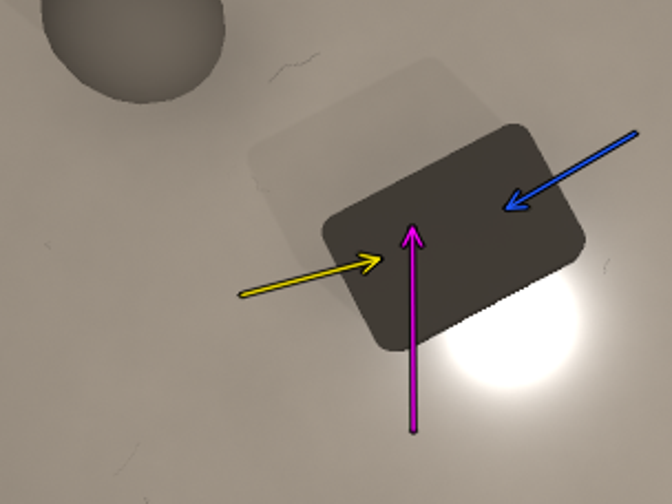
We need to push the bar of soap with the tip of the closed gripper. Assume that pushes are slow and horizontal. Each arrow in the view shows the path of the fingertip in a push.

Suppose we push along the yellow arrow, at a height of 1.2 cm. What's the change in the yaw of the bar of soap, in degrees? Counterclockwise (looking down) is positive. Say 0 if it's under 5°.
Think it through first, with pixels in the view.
The push goes from (241, 295) to (379, 258).
In the view, it goes mostly right.
The center of mass is at (456, 240).
The push's line passes through the center of mass.
Pushing right, through the center of mass, slides it with almost no turn.
Answer: 0
